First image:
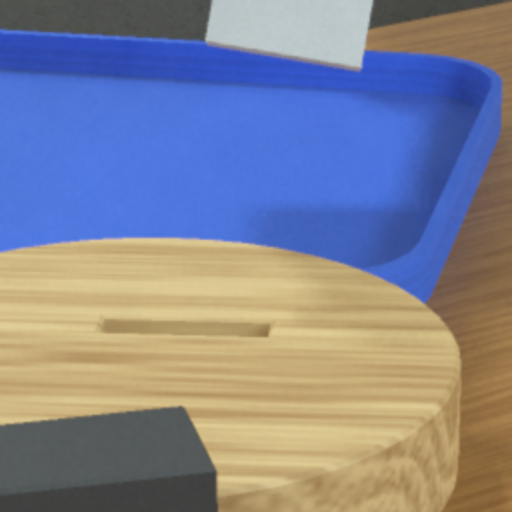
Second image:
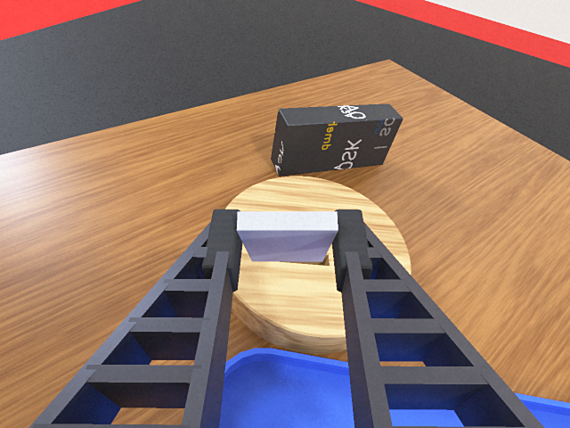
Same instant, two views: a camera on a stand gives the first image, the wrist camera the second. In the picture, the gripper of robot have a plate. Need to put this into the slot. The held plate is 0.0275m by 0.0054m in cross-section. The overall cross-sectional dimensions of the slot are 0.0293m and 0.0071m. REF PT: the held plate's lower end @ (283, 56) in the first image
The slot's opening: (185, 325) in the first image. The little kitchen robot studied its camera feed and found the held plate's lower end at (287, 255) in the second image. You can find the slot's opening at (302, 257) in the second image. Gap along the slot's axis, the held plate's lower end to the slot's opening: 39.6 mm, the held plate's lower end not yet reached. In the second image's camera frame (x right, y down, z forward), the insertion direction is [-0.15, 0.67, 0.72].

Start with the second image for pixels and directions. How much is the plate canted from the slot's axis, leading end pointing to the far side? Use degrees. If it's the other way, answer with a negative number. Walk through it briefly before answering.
If it were straight, the plate would be seen about 37° from end-on
It's seen about 12° from end-on
Its top leans 37 - 12 = 25° to the near side, so its leading end points to the far side
So: 25
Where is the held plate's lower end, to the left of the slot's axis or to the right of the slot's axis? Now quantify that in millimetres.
7.1 mm left
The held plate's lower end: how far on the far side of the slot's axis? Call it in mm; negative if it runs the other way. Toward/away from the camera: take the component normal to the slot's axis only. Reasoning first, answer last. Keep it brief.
The second image: leading end at (287, 255), slot at (302, 257)
The first image: leading end at (283, 56), slot at (185, 325)
Let g be the gap along the axis, d the offset away from the second image's camera, and s the offset to the right in the second image
s ≈ -7.1 mm
In the second image it looks -1.0 mm out along the axis: 0.61 g + 0.79 d + 0.02 s = -1.0
In the first image it looks 46.7 mm out along the axis: 0.92 g - 0.36 d + 0.14 s = 46.7
Solving: g = 39.5 mm, d = -31.6 mm
So: -31.6
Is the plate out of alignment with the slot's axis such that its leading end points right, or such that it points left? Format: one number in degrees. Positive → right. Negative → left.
2
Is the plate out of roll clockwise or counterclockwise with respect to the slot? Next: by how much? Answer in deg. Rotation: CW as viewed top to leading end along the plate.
1 deg counterclockwise
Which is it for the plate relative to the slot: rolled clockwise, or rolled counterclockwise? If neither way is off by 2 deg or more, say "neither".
neither
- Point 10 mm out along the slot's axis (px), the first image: (183, 271)
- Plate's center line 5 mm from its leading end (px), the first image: (288, 28)
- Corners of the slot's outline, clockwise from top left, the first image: (104, 315), (271, 319), (267, 335), (98, 331)
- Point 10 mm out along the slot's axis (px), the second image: (306, 246)
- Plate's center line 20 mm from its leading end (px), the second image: (287, 242)
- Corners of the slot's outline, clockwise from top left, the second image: (275, 249), (328, 254), (329, 265), (275, 260)
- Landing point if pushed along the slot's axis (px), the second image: (274, 304)
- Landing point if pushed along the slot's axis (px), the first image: (284, 267)
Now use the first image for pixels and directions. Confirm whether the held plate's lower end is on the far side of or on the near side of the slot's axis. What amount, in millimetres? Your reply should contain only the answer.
26.9 mm to the far side
